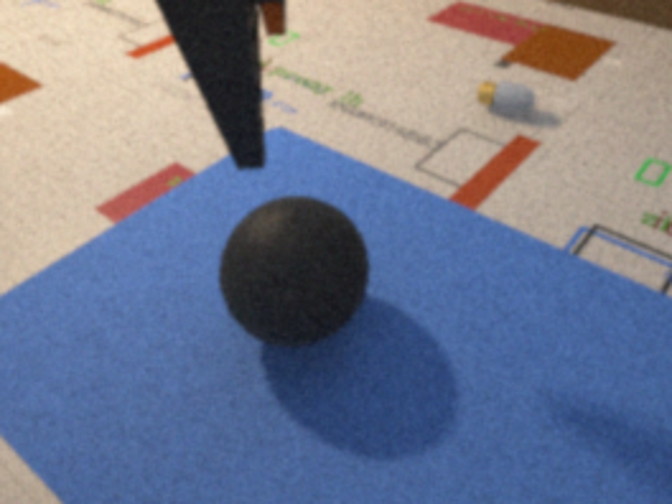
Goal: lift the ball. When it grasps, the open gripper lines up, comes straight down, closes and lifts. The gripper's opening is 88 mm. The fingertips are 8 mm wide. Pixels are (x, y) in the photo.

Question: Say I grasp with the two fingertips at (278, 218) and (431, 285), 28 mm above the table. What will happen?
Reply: A finger catches its edge, and pushes it aside.
